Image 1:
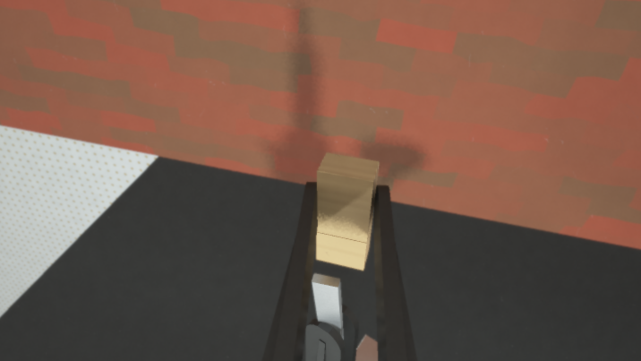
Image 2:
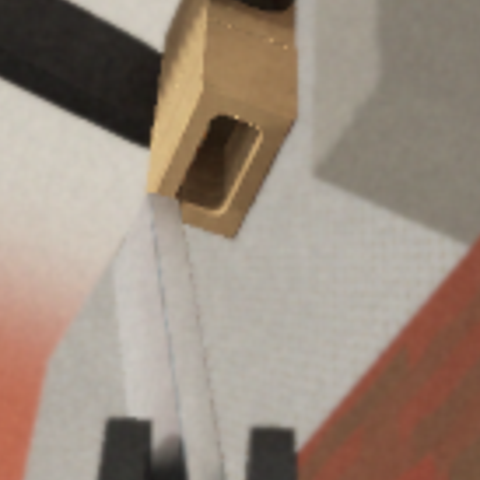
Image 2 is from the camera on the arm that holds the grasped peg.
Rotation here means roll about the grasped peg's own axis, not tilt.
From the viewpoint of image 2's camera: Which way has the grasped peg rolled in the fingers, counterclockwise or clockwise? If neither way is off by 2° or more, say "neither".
Clockwise
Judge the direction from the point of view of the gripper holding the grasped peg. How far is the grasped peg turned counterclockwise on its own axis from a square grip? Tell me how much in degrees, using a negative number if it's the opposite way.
-20
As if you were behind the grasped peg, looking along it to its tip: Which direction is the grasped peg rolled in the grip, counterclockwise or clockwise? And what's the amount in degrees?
Clockwise, 20°
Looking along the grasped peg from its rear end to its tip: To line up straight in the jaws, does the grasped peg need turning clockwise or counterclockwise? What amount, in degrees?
Counterclockwise, 20°
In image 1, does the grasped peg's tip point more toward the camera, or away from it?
Toward
